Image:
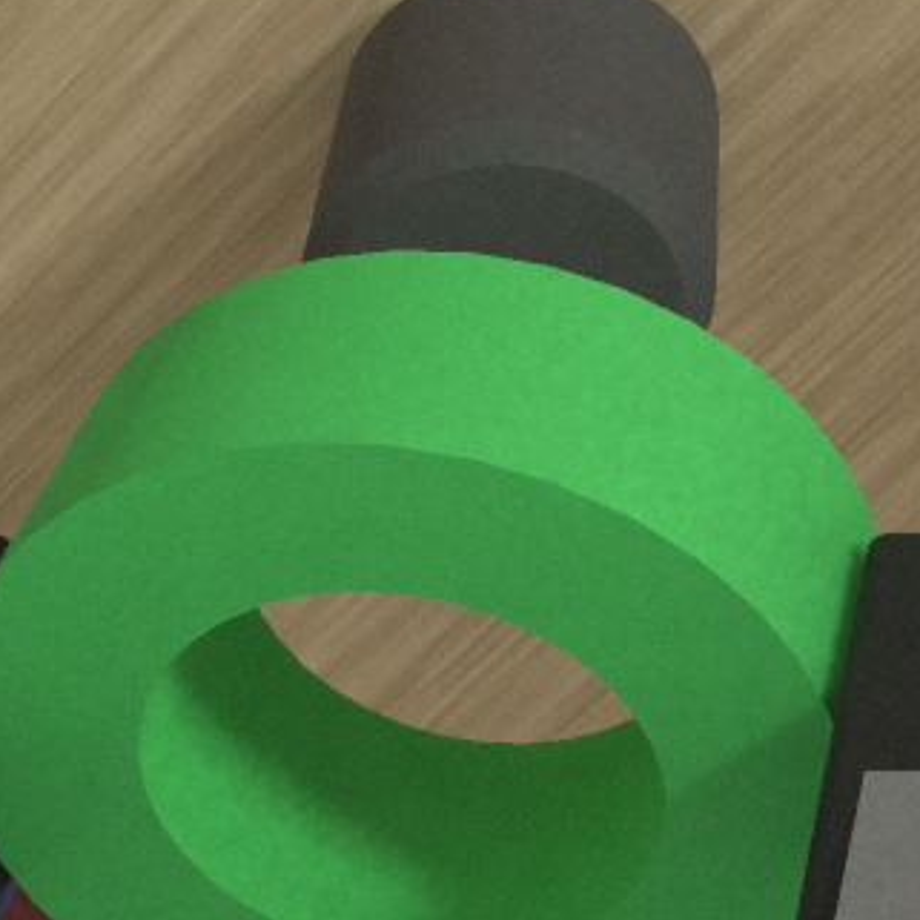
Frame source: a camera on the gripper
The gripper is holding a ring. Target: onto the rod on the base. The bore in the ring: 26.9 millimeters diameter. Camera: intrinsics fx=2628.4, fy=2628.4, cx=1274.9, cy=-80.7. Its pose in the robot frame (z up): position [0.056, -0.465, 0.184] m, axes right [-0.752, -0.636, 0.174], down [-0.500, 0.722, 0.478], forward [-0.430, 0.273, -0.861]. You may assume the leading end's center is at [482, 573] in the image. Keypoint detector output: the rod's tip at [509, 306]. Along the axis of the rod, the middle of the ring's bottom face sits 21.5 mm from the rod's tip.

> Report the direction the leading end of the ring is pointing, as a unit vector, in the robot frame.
[-0.13, -0.12, -0.98]
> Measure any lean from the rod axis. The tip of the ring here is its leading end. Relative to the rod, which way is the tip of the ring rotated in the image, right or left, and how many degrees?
Right, 9.6 degrees
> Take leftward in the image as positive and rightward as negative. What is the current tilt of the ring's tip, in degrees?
-9.6°
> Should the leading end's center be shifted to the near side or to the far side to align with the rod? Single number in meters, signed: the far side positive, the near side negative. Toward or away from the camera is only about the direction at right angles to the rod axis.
-0.003
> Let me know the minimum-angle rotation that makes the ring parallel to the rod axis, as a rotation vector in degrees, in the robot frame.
[7, -7, 0]
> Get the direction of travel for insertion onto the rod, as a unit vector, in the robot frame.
[0.00, 0.00, -1.00]
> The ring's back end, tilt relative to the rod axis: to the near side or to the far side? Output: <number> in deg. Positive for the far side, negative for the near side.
2.8
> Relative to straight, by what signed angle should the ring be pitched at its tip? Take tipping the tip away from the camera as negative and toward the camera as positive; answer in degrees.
-2.8°
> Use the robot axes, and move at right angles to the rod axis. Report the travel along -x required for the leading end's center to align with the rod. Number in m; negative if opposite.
-0.002
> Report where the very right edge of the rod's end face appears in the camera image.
[682, 320]
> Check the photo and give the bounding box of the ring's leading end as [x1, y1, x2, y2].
[69, 249, 884, 853]
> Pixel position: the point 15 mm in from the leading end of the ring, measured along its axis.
[406, 779]
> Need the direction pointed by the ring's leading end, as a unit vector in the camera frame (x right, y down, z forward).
[0.00, -0.49, 0.87]
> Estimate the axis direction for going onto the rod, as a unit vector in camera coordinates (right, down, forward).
[-0.17, -0.48, 0.86]
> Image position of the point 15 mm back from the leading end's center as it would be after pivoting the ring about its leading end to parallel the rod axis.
[457, 774]
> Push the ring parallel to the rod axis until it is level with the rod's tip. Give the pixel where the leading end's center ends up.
[511, 339]
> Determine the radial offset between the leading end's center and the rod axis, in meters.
0.003 m
